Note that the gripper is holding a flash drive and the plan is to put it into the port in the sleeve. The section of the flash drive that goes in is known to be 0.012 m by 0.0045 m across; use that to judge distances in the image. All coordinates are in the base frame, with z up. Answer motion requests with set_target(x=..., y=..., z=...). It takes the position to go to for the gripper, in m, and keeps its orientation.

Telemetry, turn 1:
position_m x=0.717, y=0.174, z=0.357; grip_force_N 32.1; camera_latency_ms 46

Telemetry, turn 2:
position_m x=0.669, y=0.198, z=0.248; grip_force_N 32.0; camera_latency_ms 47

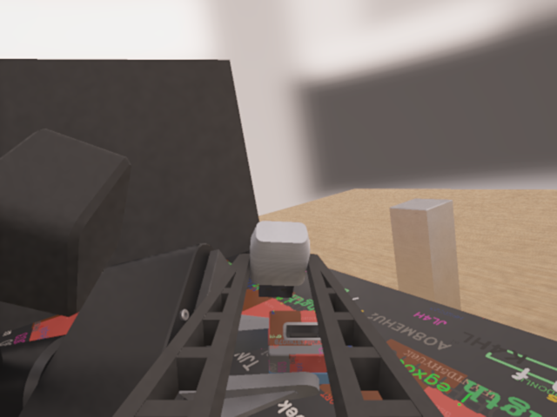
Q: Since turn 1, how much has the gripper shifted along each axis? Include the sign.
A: x=-0.048, y=0.024, z=-0.109
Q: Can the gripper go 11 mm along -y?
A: set_target(x=0.669, y=0.187, z=0.248)
